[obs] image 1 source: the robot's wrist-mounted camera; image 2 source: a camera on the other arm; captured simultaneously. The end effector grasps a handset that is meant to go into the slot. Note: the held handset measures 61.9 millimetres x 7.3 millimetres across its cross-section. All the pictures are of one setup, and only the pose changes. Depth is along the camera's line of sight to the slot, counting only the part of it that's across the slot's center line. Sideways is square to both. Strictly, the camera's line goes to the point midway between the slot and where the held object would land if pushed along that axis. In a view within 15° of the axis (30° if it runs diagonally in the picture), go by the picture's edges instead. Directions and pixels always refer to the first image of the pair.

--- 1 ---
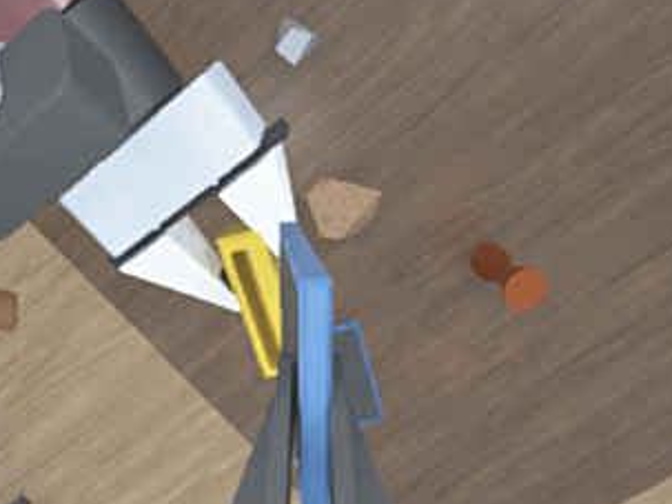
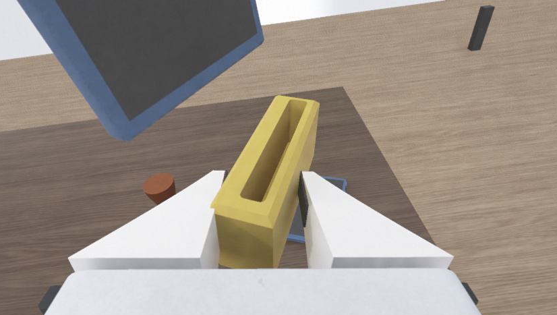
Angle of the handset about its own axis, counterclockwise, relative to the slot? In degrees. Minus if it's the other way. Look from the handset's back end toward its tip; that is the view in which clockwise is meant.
-16
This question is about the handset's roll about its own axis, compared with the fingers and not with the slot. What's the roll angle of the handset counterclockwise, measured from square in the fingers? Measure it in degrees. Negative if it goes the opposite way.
0
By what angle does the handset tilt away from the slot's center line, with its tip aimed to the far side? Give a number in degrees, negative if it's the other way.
+8
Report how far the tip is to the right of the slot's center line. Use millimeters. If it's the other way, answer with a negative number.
+9.5
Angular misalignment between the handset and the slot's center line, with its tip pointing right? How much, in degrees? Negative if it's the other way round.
-7
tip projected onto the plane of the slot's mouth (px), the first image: (294, 276)
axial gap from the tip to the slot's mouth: 27.4 mm

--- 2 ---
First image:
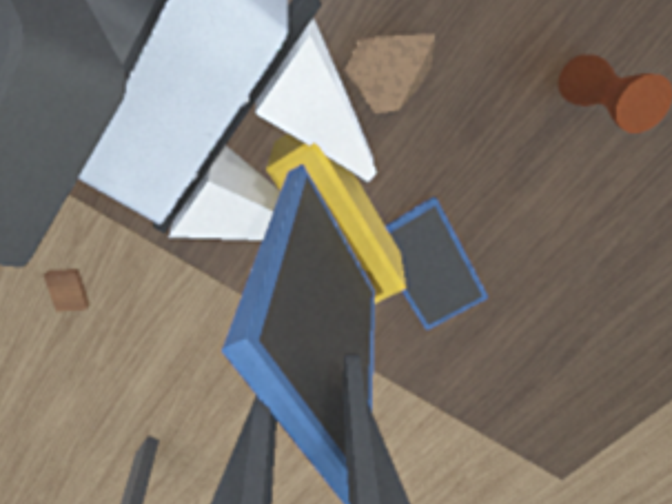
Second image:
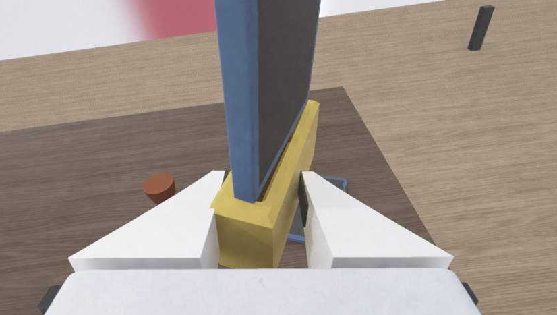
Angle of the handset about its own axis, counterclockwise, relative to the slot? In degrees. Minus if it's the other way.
-3
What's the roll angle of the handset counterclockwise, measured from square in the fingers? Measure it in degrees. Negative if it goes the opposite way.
+30
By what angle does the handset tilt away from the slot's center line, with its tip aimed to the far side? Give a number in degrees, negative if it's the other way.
0
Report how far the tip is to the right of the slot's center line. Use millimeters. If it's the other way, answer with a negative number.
-1.8
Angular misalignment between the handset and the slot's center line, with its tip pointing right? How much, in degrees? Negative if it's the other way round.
+3
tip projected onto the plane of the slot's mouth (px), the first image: (334, 233)
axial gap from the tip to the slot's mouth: 1.3 mm

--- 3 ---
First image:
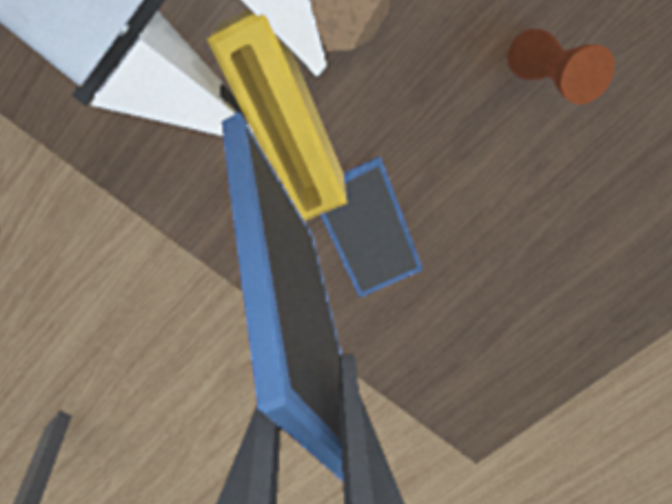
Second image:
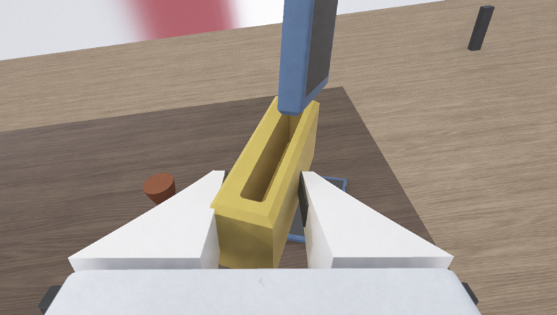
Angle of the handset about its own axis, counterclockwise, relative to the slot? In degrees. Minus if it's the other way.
0
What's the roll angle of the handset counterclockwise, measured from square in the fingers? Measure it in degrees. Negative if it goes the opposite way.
+23
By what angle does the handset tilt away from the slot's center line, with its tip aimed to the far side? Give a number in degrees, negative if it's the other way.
-14
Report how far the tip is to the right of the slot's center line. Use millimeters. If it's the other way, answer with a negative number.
-0.6
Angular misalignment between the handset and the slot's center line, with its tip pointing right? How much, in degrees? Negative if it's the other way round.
-12
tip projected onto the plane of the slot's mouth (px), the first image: (273, 169)
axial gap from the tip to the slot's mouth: 14.7 mm

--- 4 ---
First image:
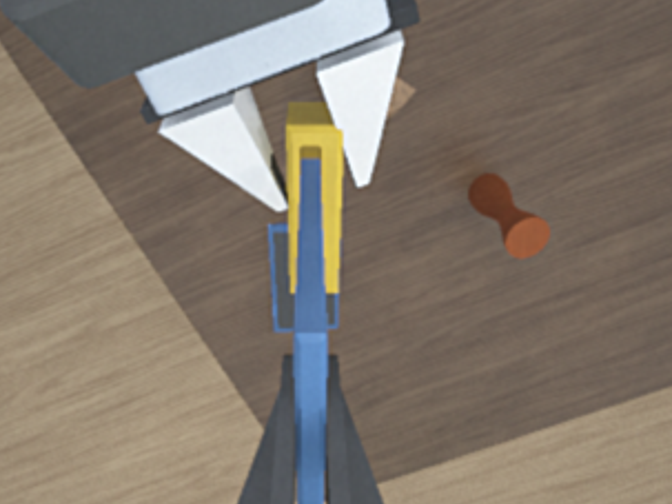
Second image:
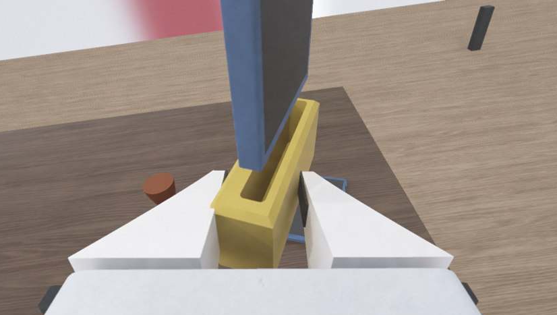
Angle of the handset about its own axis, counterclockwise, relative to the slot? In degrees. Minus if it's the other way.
0
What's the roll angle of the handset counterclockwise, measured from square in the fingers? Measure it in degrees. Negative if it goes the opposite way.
0
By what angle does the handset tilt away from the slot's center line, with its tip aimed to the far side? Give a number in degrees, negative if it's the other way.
0
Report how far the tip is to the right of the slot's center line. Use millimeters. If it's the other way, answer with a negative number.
0.0
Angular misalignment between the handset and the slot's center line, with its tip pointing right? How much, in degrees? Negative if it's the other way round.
0
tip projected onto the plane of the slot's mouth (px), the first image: (310, 223)
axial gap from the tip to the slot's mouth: 11.2 mm

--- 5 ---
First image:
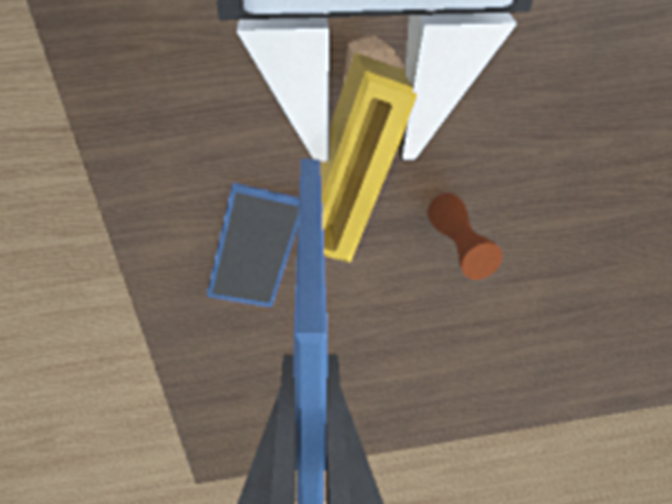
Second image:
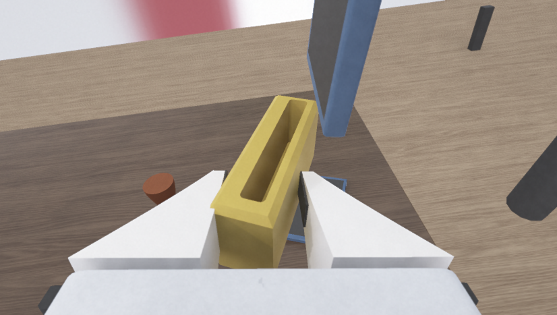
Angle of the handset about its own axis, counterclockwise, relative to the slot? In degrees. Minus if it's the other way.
+18
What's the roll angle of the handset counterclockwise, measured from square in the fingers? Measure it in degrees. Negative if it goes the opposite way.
0
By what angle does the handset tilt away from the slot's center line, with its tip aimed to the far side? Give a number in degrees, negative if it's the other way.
+2
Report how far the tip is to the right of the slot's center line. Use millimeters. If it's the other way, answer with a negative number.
-20.5
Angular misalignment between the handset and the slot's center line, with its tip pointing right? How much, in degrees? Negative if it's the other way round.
+3
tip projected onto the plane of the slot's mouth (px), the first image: (308, 222)
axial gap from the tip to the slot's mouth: 11.5 mm
